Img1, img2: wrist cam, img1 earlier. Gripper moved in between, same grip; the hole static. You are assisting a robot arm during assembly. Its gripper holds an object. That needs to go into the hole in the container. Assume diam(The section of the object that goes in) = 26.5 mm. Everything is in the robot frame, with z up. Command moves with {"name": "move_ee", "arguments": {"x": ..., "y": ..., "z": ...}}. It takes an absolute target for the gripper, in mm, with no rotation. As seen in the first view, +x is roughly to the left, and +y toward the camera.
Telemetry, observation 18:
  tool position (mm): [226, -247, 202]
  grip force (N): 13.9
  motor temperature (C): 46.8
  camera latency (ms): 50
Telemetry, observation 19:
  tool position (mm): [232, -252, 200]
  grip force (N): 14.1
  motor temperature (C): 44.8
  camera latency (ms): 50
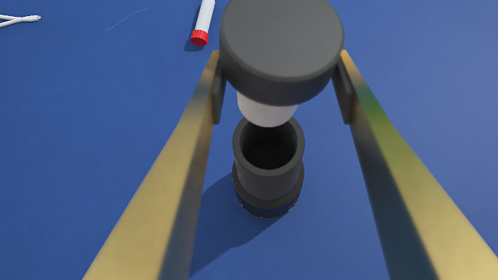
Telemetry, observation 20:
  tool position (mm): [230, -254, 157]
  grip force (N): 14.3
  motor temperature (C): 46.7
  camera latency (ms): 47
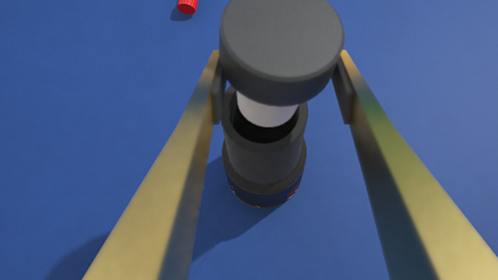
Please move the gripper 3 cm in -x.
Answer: {"name": "move_ee", "arguments": {"x": 200, "y": -254, "z": 157}}
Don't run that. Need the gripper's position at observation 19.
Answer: [232, -252, 200]
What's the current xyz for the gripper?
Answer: [230, -254, 157]
